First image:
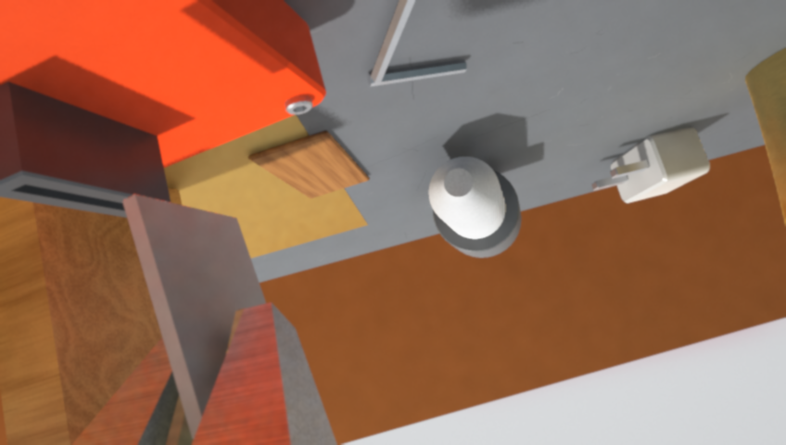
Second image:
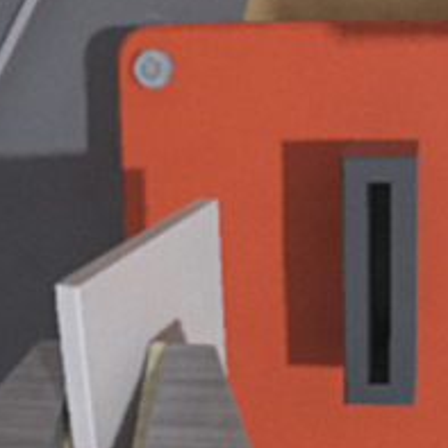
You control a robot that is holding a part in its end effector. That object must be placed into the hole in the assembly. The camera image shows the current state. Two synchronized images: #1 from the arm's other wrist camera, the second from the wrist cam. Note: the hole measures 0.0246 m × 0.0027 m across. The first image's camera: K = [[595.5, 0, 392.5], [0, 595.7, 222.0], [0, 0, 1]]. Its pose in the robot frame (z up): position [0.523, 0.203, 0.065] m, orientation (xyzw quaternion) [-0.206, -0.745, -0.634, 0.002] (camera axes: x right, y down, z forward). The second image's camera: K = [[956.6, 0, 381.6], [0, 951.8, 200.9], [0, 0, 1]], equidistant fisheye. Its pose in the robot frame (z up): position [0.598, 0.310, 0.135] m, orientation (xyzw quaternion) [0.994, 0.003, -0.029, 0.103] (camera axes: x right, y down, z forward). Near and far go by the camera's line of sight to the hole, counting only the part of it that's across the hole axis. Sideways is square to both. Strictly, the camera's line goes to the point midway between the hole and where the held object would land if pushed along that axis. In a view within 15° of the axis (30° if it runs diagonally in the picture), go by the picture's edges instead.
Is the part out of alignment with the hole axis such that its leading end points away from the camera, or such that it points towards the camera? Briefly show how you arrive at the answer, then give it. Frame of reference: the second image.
Leading end at (213, 304)
30 mm back along its center line: (91, 417)
If it were straight, that would be at (132, 417)
The difference has a component of 19.3 px away from the camera
At about 10.35 px/mm, that's 19.3 / 10.35 = 1.9 mm
Its back end leans asin(1.9 / 30) = 4° that way, so its leading end points towards the camera
Final answer: Towards
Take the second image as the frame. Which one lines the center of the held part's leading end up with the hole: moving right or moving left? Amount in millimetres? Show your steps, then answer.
Leading end at (213, 304), hole at (378, 286)
Gap along the axis ≈ 7.5 mm
Pushed straight in, it lands at (228, 284)
Its miss has a component of 137.1 px left
Scale that way ≈ 8.62 px/mm
Offset = 137.1 / 8.62 = 15.9 mm
Final answer: Right, 15.9 mm
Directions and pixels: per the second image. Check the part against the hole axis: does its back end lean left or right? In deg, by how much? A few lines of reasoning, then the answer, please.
Leading end at (213, 304)
30 mm back along its center line: (91, 417)
If it were straight, that would be at (132, 417)
The difference has a component of 38.1 px left
At about 12.14 px/mm, that's 38.1 / 12.14 = 3.1 mm
Its back end leans asin(3.1 / 30) = 6° that way, so its leading end points right
Final answer: Left, 6°
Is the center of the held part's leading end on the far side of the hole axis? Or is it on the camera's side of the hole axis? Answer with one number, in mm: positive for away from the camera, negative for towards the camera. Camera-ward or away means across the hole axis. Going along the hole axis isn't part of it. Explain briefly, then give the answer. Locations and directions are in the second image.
The second image: leading end at (213, 304), hole at (378, 286)
The first image: leading end at (186, 209), hole at (87, 200)
Let g be the gap along the axis, d the offset away from the second image's camera, and s the offset to the right in the second image
s ≈ -15.9 mm
In the second image it looks 5.7 mm out along the axis: 0.3 g + 0.93 d + 0.23 s = 5.7
In the first image it looks 3.2 mm out along the axis: 0.95 g - 0.31 d + 0.1 s = 3.2
Solving: g = 7.5 mm, d = 7.6 mm
Final answer: +7.6
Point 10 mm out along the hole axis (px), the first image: (97, 259)
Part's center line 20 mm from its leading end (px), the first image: (226, 335)
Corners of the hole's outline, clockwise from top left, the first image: (10, 190), (25, 184), (147, 207), (135, 212)
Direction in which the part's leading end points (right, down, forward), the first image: [-0.37, -0.90, 0.24]
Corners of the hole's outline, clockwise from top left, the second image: (366, 181), (390, 182), (390, 384), (367, 384)
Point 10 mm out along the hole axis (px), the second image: (373, 314)
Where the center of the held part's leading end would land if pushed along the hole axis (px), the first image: (176, 163)
